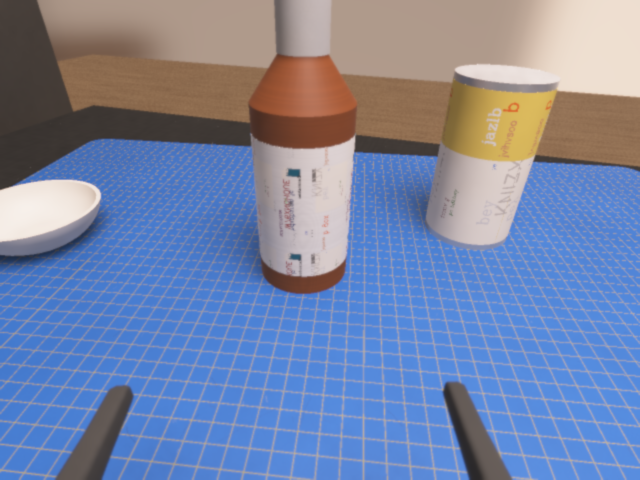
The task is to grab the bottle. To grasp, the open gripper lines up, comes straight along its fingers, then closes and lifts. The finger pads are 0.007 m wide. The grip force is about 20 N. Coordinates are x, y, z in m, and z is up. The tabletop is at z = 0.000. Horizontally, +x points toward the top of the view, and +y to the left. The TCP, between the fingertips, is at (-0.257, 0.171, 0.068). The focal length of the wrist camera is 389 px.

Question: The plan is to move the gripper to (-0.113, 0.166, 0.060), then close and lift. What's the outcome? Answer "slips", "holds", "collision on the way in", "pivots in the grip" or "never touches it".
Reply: holds
